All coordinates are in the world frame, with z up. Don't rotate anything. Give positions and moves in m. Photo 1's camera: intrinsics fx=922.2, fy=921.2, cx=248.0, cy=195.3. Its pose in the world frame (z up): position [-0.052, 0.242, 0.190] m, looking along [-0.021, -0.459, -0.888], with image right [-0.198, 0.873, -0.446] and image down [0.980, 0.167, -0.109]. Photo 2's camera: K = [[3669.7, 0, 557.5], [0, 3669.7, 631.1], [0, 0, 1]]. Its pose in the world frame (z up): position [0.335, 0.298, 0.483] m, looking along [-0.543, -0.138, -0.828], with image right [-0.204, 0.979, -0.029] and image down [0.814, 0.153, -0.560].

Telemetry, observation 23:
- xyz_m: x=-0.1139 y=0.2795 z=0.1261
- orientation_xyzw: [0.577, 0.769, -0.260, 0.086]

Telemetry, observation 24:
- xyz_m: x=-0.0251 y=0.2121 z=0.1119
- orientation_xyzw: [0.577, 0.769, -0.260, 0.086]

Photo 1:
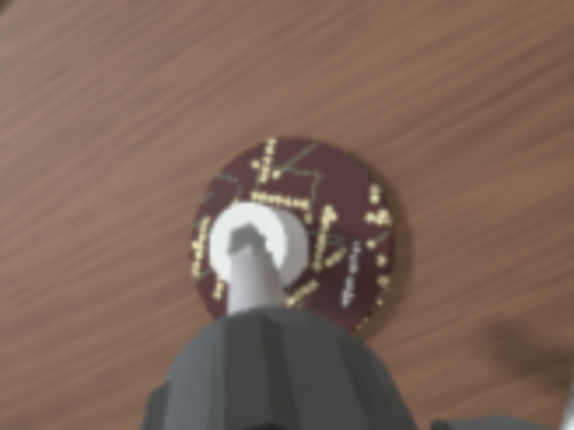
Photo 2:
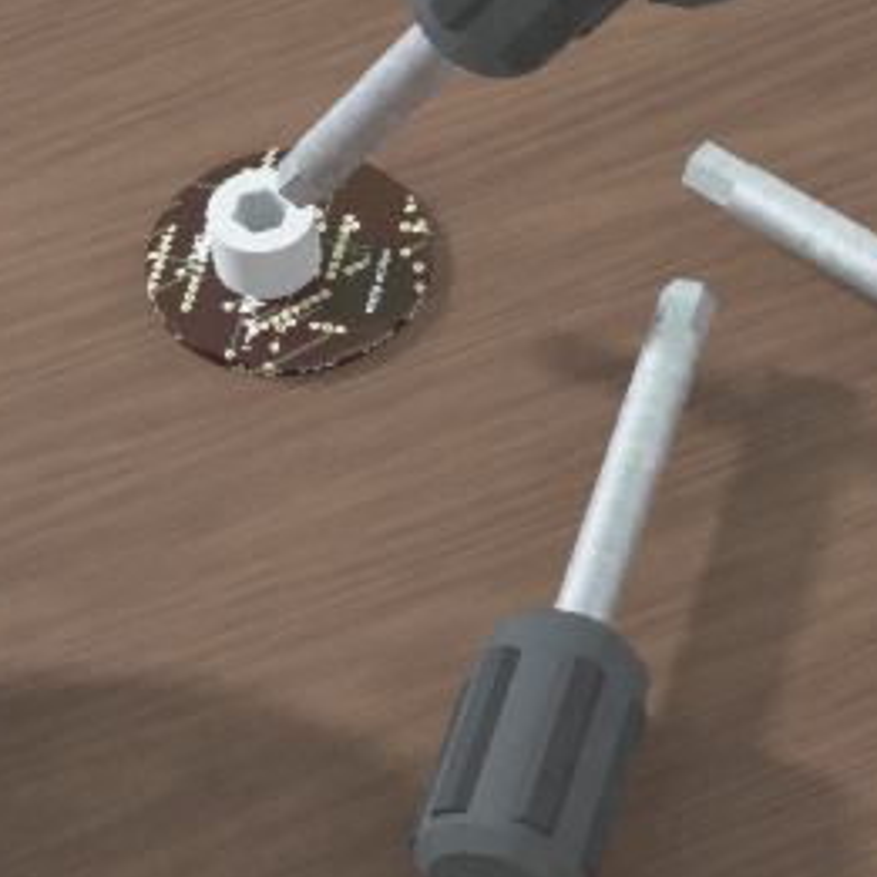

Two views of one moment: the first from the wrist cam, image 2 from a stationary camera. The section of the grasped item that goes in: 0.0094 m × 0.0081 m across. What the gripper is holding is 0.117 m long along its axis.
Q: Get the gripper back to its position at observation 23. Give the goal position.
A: x=-0.1139 y=0.2795 z=0.1261
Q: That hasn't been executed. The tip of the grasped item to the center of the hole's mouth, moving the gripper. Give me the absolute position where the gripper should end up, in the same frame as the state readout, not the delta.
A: x=-0.0283 y=0.2037 z=0.0999
